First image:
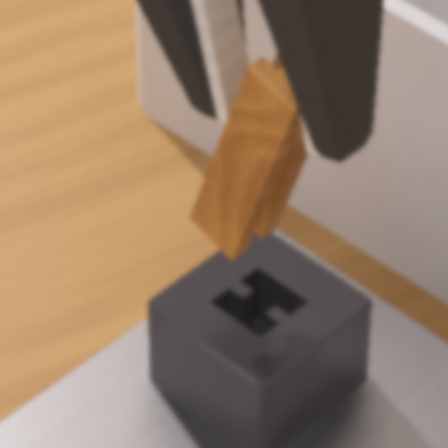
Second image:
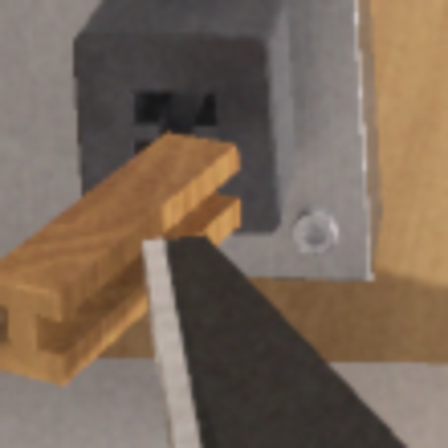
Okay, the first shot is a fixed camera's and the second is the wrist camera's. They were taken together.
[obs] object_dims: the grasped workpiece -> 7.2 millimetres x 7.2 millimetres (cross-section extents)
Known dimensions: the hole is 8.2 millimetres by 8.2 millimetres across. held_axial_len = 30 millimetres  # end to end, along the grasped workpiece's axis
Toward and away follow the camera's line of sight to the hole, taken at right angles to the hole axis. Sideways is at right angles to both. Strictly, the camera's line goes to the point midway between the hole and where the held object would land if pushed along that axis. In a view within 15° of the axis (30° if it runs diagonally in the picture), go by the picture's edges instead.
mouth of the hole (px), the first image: (259, 301)
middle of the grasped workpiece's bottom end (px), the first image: (232, 224)
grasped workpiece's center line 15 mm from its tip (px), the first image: (262, 152)
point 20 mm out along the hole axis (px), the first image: (261, 174)
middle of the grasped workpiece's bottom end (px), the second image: (204, 176)
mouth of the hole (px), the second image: (174, 134)
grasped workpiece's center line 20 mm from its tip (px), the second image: (89, 272)
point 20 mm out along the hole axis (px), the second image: (131, 229)
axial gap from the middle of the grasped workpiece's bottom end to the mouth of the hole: 0.93 cm
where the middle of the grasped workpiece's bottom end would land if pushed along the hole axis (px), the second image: (221, 135)
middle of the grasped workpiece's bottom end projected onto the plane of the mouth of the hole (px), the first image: (231, 282)

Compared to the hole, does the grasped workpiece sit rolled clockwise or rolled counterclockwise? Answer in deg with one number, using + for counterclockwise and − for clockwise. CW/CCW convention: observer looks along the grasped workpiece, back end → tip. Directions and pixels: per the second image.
0

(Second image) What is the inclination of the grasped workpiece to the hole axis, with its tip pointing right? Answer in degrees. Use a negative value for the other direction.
+17

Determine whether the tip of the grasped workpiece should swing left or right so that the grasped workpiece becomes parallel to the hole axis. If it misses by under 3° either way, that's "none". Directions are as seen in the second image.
left

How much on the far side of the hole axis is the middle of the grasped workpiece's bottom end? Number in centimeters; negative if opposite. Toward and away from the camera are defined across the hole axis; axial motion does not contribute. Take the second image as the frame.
-0.20

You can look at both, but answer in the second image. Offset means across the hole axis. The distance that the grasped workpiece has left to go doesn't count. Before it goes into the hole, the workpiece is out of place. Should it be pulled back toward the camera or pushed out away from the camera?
Pushed out

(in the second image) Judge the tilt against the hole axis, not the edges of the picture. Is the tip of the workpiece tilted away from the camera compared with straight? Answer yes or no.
no

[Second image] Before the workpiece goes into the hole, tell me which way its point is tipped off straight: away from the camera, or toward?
Toward

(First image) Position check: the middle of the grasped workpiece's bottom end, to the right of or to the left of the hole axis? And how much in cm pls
0.33 cm left

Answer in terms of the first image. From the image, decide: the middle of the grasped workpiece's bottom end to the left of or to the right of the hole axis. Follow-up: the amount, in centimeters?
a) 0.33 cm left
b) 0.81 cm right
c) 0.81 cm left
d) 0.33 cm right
a
